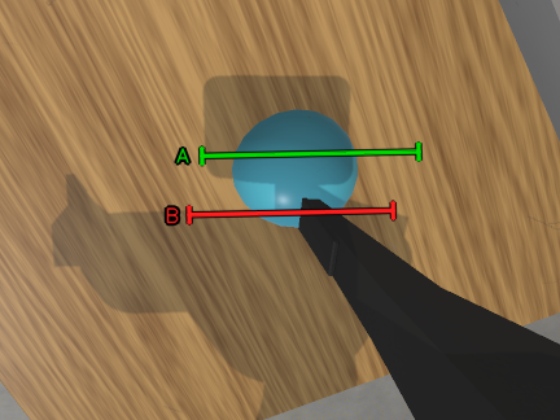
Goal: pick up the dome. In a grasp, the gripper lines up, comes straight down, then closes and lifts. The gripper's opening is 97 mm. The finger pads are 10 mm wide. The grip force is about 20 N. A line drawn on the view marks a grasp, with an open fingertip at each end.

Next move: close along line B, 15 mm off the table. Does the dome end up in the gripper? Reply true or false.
false
